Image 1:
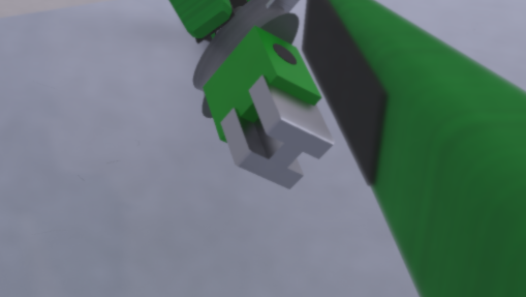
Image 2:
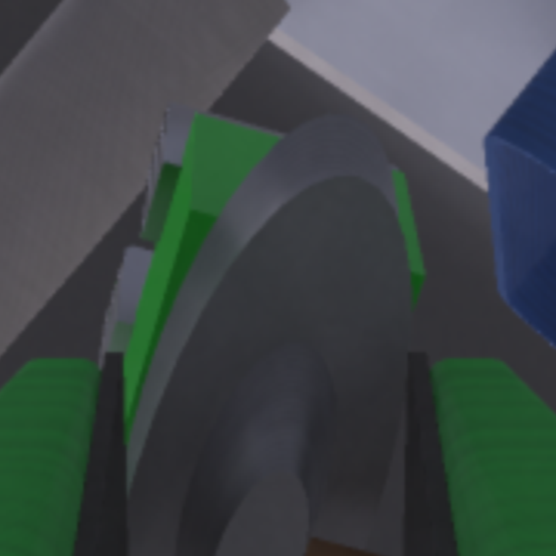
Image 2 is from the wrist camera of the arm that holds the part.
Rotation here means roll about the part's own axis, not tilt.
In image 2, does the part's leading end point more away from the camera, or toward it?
Away
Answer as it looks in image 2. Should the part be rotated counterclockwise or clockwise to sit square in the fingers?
Counterclockwise
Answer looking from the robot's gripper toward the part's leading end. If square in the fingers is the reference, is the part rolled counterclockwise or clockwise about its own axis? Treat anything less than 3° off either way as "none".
Clockwise
